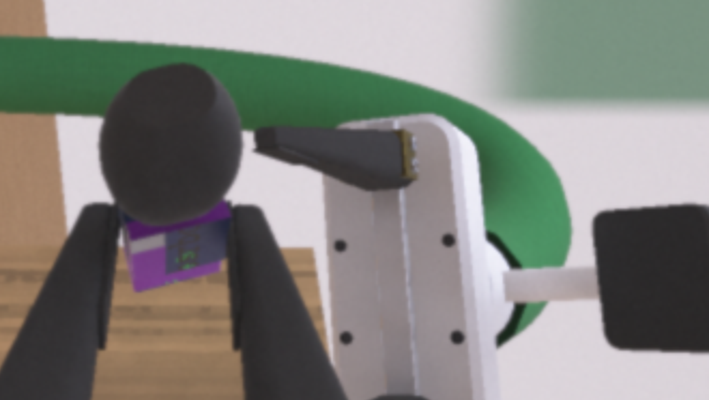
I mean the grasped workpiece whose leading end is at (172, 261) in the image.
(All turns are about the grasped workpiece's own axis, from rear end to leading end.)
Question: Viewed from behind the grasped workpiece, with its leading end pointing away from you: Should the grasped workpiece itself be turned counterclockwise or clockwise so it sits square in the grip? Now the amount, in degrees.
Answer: Clockwise, 15.9°
